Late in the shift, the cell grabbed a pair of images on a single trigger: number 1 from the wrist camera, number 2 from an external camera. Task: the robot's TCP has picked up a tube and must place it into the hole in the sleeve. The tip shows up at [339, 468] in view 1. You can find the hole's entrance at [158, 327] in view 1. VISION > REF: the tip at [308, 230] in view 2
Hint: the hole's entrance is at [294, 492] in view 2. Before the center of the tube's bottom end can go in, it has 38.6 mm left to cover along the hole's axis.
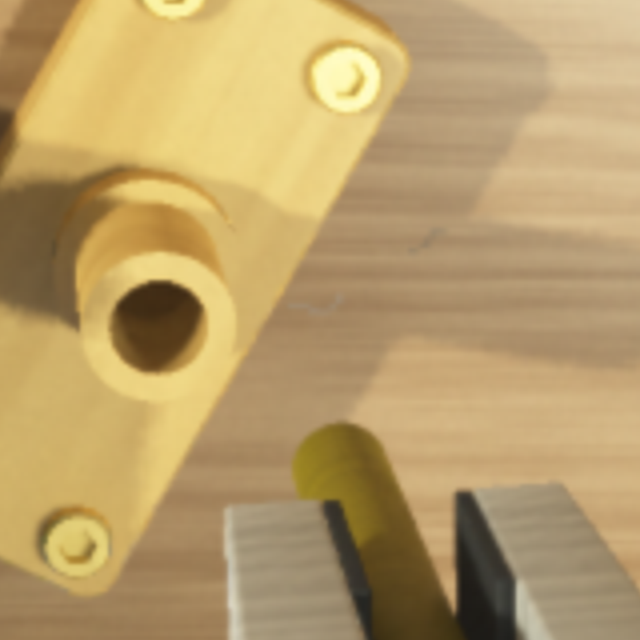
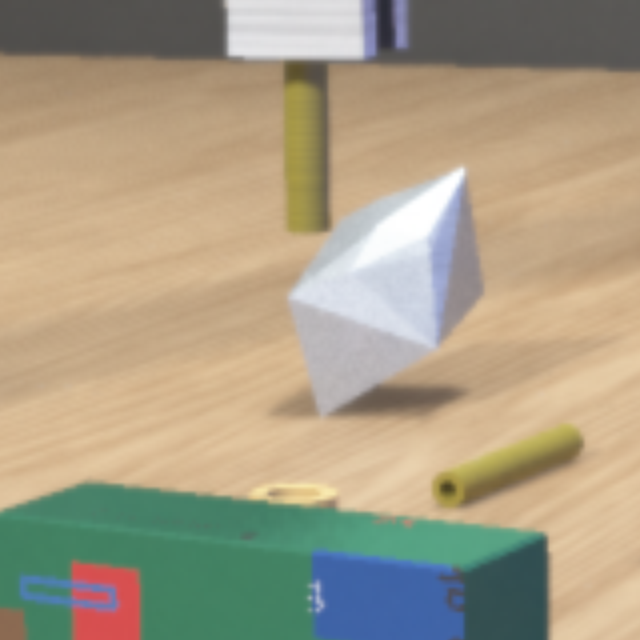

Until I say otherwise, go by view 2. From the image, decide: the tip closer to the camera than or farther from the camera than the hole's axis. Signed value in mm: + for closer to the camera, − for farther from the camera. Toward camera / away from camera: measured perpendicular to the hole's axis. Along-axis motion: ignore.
-10.5
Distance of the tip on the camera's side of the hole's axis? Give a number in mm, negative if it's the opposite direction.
-10.5
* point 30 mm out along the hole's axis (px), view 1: [181, 445]
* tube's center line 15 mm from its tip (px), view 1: [369, 548]
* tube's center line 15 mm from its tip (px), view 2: [306, 133]
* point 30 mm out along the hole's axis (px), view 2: [289, 296]
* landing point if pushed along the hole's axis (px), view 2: [314, 478]
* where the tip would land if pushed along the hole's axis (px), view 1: [283, 312]
